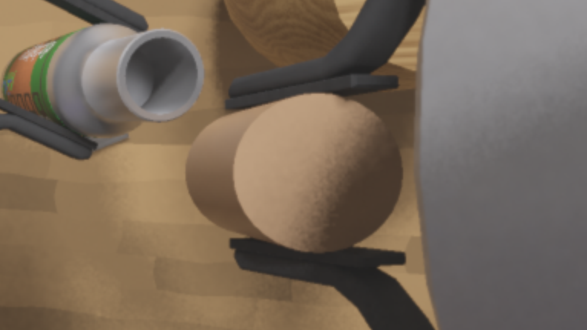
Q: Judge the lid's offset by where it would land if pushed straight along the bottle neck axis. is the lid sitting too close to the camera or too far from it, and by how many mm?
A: too far from the camera, 14.4 mm
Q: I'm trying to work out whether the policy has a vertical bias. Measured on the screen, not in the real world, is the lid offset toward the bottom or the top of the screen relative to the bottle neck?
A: Bottom
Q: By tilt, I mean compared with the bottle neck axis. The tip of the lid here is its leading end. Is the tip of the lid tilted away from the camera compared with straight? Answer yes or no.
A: yes
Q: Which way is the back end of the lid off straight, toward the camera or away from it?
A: Toward the camera, by 15°.
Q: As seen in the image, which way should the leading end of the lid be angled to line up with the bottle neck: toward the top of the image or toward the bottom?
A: top
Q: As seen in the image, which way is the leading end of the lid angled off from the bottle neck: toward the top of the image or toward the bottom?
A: bottom
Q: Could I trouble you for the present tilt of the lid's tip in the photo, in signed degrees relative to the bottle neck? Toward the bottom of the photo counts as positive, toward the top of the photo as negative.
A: +5°
